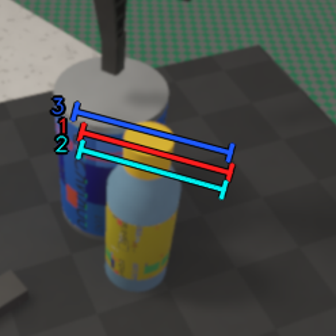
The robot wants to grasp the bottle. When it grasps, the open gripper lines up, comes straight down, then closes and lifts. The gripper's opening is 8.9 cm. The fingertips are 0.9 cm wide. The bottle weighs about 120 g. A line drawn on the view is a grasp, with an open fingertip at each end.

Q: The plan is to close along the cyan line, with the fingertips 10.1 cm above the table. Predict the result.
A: It's held firmly, and lifts cleanly.
